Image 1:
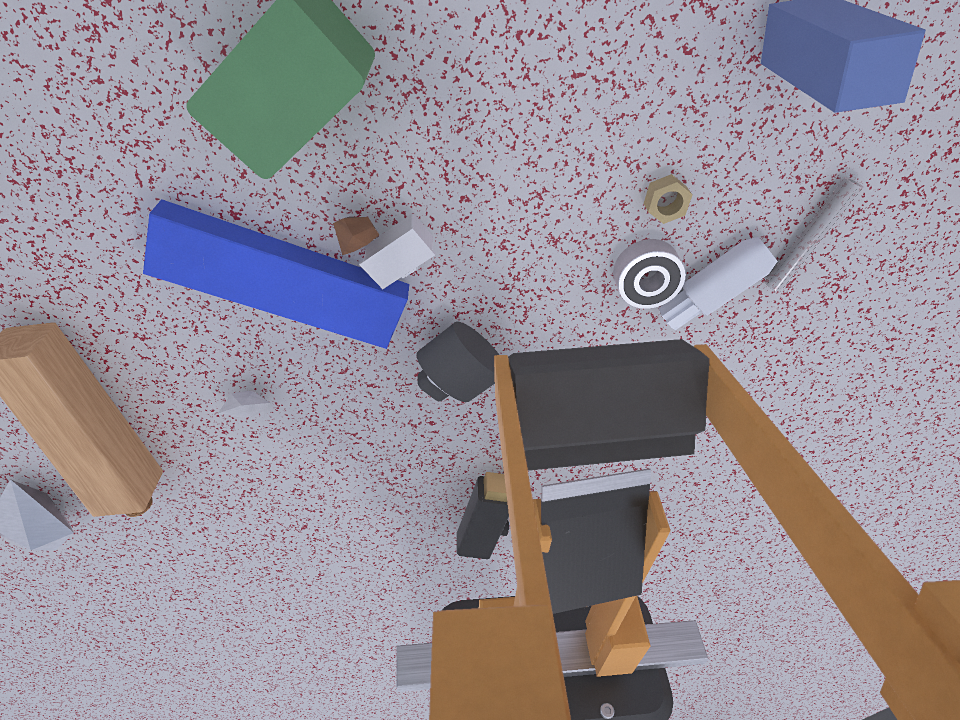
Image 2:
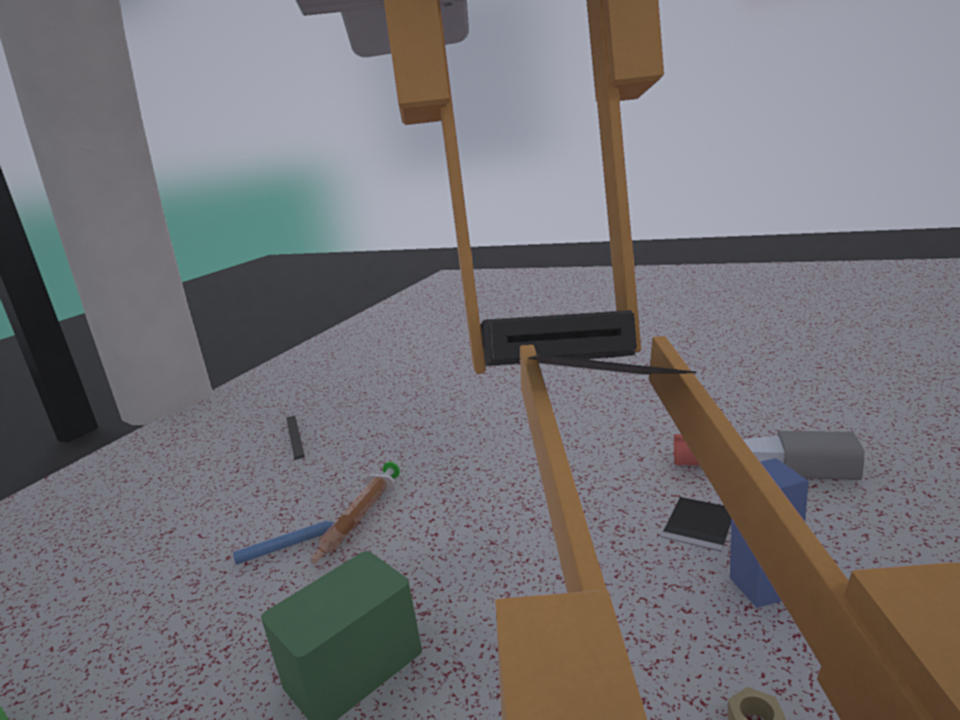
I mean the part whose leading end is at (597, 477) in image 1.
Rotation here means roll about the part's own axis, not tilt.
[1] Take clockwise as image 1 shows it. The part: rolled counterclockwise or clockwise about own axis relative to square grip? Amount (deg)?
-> 10 degrees counterclockwise
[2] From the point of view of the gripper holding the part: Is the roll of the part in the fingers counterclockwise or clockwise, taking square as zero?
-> Clockwise
